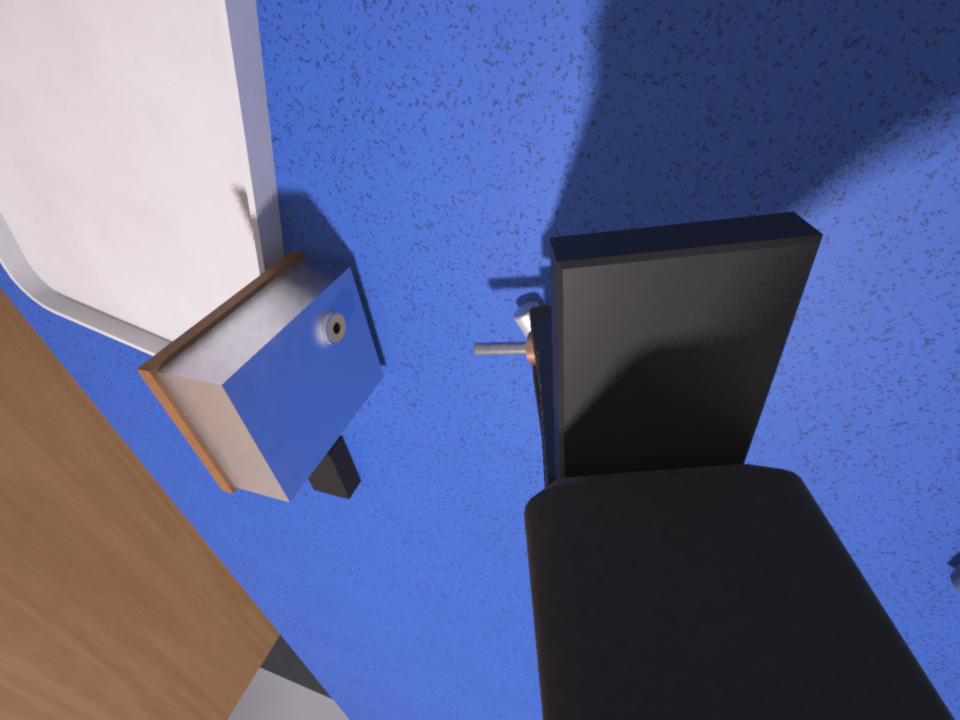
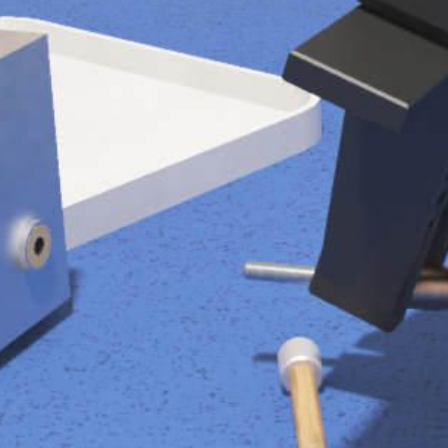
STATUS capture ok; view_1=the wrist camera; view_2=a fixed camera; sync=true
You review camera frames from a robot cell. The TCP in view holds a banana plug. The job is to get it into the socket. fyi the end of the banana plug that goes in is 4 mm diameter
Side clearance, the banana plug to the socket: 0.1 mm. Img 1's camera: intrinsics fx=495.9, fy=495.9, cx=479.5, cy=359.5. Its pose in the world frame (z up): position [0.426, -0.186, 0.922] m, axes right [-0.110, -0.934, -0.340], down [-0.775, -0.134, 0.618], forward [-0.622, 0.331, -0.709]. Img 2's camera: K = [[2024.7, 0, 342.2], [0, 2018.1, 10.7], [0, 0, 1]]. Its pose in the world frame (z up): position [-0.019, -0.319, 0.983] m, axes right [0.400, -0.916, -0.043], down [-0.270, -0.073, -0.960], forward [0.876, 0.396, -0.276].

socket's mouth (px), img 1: [336, 328]
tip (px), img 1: [475, 349]
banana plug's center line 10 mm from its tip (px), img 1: [505, 348]
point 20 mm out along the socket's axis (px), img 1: [387, 335]
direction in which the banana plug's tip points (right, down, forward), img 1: [-0.91, 0.01, 0.41]
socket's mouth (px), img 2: [38, 246]
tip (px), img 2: [245, 269]
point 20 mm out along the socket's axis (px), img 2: [117, 257]
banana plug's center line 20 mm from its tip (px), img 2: [336, 278]
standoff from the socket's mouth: 51.3 mm
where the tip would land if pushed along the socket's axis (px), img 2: [38, 241]
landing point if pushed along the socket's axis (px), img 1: [334, 330]
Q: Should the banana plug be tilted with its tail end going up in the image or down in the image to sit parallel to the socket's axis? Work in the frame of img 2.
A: down
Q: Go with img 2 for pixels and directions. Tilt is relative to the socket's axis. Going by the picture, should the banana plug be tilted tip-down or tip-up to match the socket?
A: tip-up
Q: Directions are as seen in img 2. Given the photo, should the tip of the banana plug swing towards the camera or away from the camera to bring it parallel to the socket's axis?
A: away
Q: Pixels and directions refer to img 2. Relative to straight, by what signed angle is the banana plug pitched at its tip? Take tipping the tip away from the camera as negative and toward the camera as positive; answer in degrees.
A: +9°
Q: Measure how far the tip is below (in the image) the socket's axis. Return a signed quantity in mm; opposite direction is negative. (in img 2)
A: -1.0
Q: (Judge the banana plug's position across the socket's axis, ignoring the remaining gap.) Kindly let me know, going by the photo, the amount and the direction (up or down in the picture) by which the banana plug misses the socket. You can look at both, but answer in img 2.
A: Up, 1.0 mm
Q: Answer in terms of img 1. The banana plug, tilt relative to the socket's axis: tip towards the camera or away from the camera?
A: away
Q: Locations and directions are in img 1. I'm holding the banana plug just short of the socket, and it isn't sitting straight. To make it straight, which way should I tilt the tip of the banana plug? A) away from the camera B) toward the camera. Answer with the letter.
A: B
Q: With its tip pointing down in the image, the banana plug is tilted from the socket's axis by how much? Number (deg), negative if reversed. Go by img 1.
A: 8
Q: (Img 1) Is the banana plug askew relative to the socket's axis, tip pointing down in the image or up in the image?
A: down
